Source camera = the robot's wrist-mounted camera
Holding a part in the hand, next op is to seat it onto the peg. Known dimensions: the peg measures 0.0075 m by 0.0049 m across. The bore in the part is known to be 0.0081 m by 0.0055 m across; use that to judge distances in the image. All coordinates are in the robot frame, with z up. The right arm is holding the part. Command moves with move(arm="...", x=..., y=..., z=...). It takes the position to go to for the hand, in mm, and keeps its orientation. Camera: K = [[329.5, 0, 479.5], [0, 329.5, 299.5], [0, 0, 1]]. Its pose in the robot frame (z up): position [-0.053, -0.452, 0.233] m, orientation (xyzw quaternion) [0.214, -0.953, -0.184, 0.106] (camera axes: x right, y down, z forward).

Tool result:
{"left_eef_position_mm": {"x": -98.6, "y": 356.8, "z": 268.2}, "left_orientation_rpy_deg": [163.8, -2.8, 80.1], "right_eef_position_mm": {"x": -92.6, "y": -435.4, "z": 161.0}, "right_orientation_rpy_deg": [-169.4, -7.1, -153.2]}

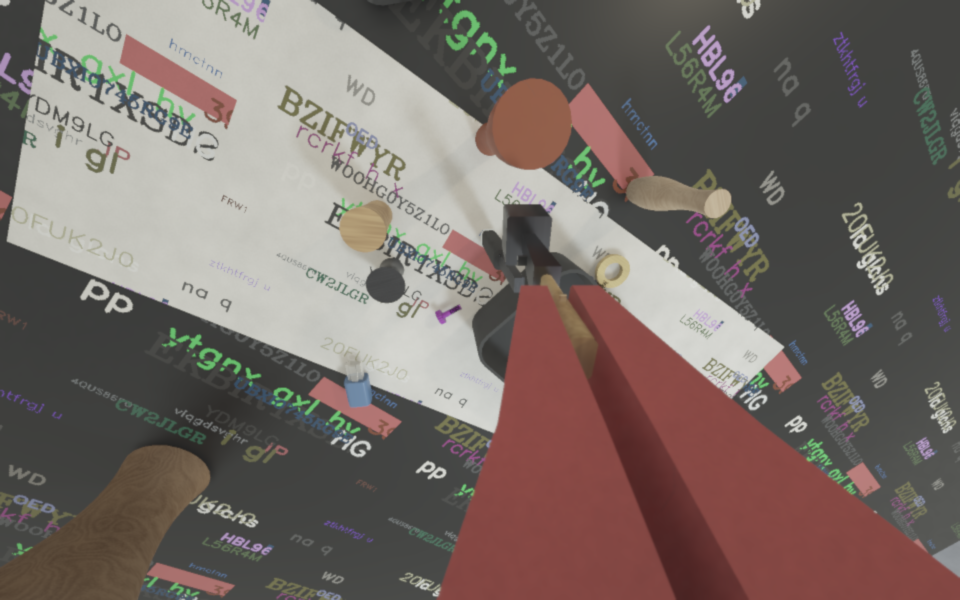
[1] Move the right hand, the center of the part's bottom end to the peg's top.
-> move(arm="right", x=-106.6, y=-410.0, z=158.3)
